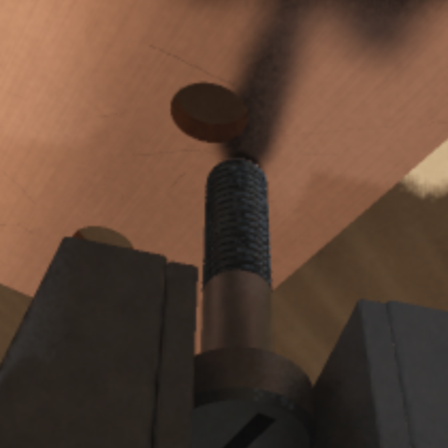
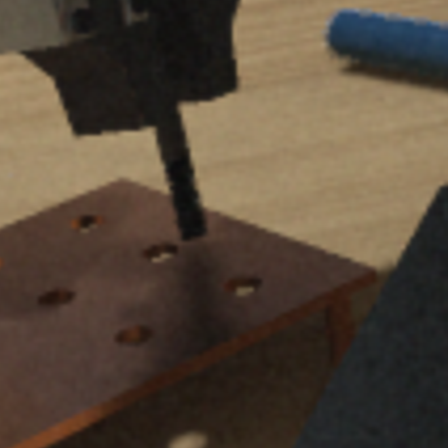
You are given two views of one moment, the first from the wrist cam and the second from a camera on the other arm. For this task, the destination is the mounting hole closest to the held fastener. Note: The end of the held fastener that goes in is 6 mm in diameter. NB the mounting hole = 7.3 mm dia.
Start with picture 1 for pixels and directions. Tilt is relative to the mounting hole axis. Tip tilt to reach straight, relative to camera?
10° toward the camera.
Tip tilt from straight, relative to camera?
10° away from the camera.
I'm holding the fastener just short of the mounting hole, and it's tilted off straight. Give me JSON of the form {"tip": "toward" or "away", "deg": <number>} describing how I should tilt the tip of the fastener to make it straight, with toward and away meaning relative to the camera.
{"tip": "toward", "deg": 10}
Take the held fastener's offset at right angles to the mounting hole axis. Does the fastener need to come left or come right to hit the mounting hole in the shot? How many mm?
Left, 3.9 mm
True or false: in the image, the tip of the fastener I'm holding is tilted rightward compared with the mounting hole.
False
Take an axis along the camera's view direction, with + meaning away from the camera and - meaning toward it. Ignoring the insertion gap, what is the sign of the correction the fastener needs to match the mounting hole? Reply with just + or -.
-
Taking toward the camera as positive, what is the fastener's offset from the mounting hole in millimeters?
-5.8 mm
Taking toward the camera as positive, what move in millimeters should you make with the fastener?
5.8 mm
